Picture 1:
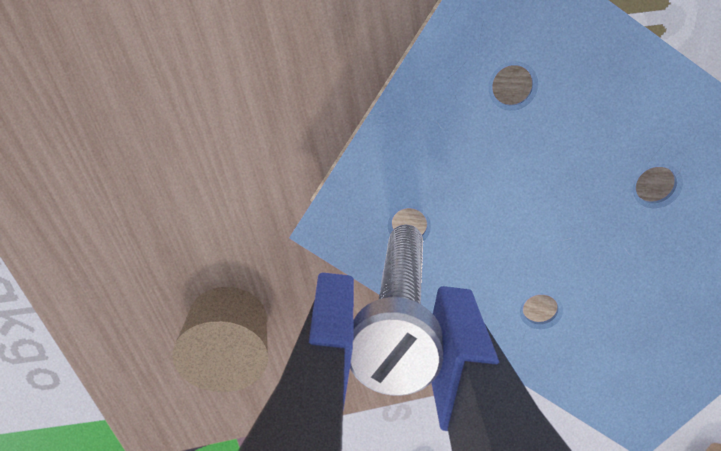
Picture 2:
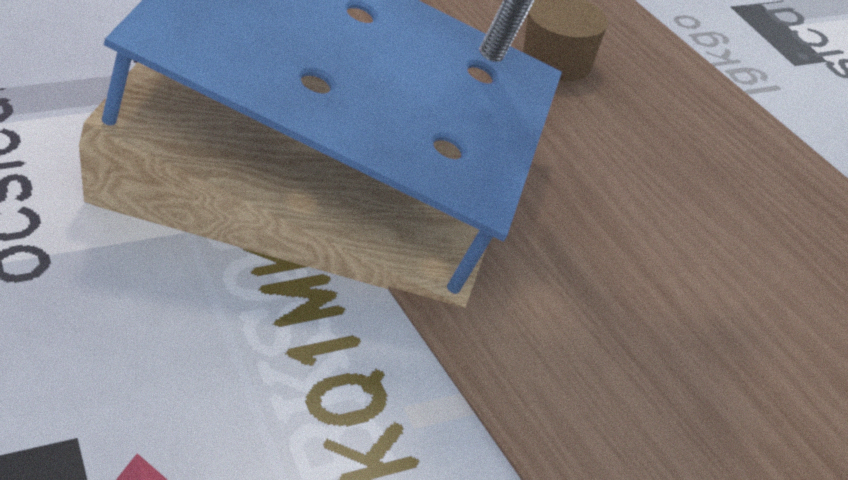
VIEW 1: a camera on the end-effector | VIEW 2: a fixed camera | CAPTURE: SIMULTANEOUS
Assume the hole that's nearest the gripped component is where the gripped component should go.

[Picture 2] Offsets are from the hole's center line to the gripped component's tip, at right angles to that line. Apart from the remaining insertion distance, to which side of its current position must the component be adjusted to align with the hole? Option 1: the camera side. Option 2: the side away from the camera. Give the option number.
1
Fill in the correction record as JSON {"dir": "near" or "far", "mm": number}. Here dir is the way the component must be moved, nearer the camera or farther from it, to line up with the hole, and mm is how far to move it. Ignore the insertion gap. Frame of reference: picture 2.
{"dir": "near", "mm": 1.1}
